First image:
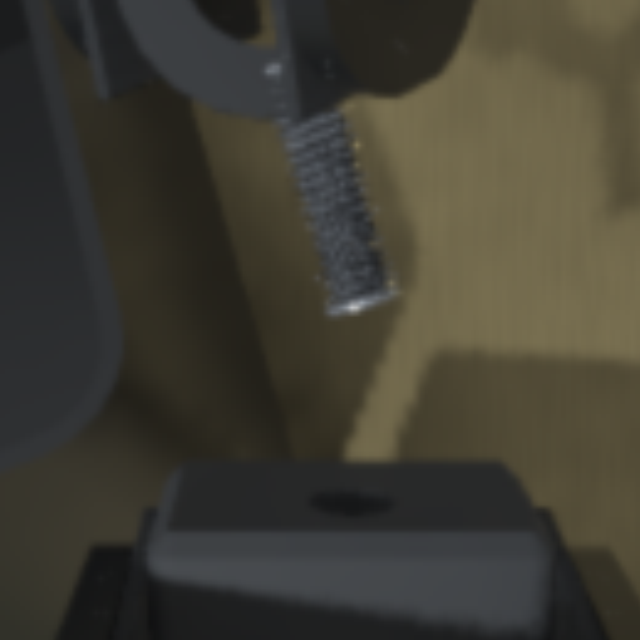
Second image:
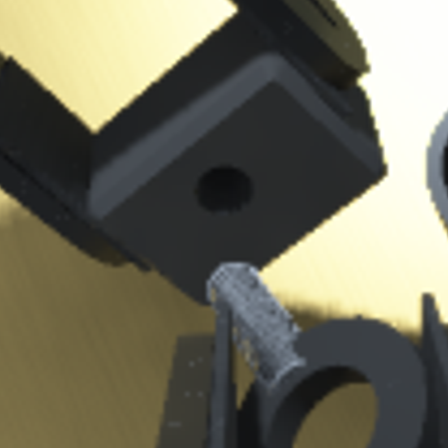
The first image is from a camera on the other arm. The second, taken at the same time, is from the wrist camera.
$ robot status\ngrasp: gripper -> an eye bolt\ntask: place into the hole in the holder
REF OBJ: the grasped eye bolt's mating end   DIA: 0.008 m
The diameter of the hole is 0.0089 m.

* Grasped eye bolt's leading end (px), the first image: [365, 304]
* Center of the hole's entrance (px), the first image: [352, 501]
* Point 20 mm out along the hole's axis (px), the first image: [354, 306]
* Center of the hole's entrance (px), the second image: [224, 190]
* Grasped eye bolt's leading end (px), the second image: [232, 285]
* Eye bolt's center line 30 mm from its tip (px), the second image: [319, 417]
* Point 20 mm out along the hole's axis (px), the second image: [231, 275]
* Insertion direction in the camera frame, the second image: [-0.08, -0.61, 0.78]
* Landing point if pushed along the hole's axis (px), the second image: [225, 200]
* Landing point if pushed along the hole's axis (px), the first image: [362, 497]
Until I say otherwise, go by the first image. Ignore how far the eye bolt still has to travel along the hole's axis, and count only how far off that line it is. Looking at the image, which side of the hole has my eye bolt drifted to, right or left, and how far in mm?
Right, 1.0 mm
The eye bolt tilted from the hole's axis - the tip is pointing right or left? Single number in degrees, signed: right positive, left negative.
17
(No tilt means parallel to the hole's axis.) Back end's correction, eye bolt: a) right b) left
a
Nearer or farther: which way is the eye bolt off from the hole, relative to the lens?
Farther
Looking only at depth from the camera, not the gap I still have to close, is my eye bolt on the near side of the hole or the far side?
It's on the far side.
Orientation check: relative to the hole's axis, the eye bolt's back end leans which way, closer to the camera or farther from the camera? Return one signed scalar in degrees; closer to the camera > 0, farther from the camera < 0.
-7
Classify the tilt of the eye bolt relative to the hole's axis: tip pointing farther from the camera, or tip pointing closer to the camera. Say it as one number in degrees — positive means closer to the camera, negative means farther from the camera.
7
